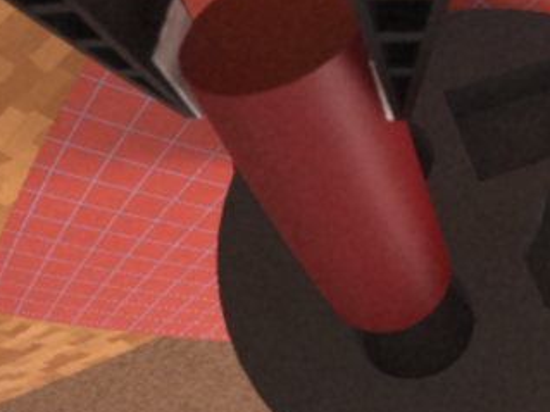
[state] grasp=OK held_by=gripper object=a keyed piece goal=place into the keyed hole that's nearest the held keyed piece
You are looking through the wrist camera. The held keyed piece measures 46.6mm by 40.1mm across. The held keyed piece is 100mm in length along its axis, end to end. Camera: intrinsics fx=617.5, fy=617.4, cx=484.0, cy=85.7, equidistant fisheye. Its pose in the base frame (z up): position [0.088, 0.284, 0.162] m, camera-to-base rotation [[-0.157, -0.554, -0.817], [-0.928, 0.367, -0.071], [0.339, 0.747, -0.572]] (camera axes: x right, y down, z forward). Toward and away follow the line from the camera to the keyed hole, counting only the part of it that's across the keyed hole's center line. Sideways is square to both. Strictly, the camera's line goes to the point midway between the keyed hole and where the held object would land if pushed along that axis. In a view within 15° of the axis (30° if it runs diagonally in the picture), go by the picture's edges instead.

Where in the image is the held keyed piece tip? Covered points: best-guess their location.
x=386, y=273
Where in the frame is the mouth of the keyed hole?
x=411, y=318
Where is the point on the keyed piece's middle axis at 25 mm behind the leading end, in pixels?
x=365, y=231
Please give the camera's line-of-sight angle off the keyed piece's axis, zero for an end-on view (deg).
31.7
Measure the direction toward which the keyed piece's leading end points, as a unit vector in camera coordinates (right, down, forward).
[0.11, 0.71, 0.70]
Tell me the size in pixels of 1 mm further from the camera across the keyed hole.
2.6
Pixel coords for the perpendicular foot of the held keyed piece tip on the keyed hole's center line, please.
x=394, y=288
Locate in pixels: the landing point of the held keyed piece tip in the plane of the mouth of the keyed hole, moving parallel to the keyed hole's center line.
x=404, y=305
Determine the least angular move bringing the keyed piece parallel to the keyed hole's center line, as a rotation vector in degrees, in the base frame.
[-1, -10, -1]
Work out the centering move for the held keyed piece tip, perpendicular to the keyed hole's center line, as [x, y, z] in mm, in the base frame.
[-0.1, -1.1, 5.5]
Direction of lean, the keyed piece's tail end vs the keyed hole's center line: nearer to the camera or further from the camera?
Further
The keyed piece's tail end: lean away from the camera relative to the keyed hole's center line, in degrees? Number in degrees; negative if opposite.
+9.7
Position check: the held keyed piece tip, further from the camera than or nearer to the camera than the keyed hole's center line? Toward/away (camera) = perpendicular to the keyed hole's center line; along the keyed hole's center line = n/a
Further
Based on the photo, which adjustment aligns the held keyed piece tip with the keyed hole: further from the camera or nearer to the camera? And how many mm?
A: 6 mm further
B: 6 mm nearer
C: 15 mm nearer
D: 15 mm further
B
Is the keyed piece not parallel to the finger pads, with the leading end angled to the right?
Yes
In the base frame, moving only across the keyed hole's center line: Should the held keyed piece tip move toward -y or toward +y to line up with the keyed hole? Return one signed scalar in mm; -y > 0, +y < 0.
+1
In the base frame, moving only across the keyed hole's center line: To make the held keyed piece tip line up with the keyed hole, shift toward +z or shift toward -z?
+z
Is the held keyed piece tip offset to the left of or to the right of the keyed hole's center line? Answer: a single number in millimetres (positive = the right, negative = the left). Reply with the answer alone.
0
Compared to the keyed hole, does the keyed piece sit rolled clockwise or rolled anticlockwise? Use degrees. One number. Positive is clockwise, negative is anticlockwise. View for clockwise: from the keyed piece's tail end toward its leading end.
+20.0
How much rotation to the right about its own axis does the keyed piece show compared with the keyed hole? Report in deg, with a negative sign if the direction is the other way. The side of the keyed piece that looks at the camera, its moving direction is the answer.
-20.0
